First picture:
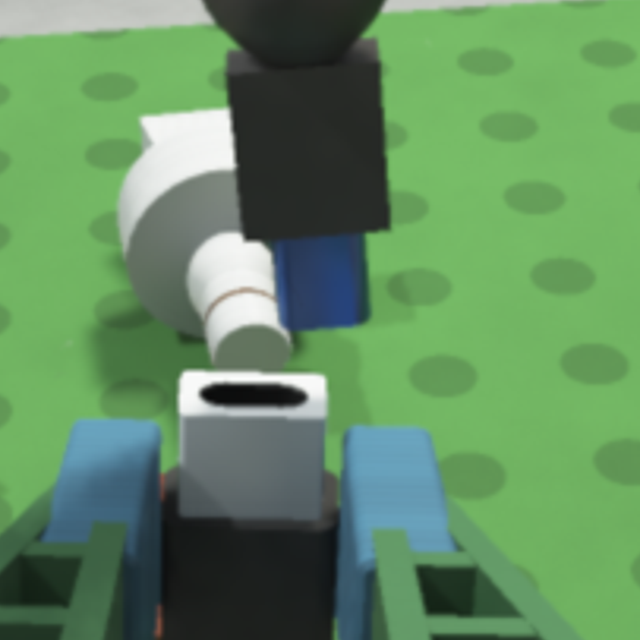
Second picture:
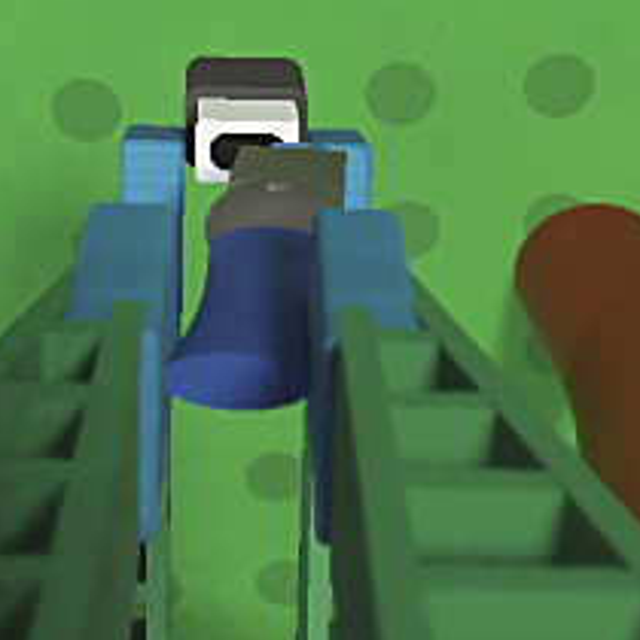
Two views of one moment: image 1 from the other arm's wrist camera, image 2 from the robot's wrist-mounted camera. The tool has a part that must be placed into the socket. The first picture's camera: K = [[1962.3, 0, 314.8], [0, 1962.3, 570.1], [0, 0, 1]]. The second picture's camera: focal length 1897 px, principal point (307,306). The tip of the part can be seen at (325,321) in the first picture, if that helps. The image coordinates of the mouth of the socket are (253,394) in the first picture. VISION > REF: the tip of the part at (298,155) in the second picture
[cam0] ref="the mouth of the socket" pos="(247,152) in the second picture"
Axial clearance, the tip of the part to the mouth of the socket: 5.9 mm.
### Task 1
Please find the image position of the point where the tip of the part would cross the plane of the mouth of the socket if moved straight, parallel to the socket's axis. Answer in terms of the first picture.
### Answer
(322,388)
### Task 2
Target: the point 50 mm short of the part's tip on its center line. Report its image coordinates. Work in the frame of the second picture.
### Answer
(255,310)
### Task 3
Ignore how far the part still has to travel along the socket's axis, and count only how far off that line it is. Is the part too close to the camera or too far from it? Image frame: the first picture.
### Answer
Too far
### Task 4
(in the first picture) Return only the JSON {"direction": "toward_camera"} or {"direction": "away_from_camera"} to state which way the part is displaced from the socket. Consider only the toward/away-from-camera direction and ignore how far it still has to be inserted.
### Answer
{"direction": "away_from_camera"}
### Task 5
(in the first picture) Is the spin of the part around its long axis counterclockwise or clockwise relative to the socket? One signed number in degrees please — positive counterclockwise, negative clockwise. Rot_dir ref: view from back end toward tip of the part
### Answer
0
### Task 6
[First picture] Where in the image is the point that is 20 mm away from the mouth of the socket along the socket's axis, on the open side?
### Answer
(259,153)
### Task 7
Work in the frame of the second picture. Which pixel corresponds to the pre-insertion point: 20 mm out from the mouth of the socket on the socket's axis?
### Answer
(251,207)
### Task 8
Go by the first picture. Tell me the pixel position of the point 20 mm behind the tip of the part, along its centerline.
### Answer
(303,70)
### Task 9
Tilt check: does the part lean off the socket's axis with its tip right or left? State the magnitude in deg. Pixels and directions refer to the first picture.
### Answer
Right, 7°
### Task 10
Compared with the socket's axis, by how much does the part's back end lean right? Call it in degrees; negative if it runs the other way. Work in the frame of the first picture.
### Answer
-7
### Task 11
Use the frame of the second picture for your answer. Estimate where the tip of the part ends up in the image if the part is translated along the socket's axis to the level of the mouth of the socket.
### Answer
(296,140)
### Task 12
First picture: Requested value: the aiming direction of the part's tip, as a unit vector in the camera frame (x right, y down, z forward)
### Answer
[0.08, 0.85, 0.52]
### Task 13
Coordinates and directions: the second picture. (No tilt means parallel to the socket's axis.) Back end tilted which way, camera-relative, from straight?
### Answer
Toward the camera.
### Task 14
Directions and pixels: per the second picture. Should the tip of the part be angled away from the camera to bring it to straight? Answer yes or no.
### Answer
no
